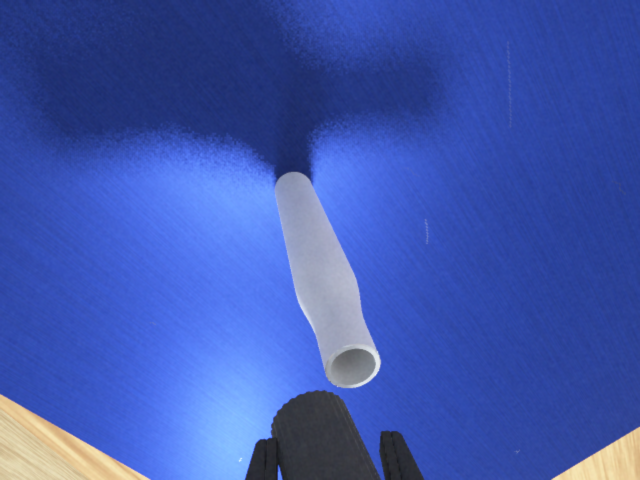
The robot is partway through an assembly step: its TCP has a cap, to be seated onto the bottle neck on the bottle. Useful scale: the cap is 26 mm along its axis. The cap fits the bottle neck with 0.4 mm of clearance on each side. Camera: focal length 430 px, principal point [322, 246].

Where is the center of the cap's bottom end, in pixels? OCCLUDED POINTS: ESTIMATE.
[309, 421]
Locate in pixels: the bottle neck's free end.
[353, 367]
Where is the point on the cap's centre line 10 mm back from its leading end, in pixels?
[323, 460]
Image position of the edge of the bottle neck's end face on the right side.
[380, 359]
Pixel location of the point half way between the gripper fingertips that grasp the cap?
[328, 443]
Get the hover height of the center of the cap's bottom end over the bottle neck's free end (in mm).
2 mm
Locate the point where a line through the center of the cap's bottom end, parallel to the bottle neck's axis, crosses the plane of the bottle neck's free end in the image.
[308, 412]
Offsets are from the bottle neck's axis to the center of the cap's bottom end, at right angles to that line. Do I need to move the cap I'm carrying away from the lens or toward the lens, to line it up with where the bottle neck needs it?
I need to move it toward the lens.
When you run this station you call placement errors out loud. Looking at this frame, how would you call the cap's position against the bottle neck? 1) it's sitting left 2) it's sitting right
1
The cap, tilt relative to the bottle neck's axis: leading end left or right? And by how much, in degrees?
left, 8°
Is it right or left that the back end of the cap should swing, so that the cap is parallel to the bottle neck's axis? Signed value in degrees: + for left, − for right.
8
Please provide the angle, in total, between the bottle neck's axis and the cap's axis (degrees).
8°
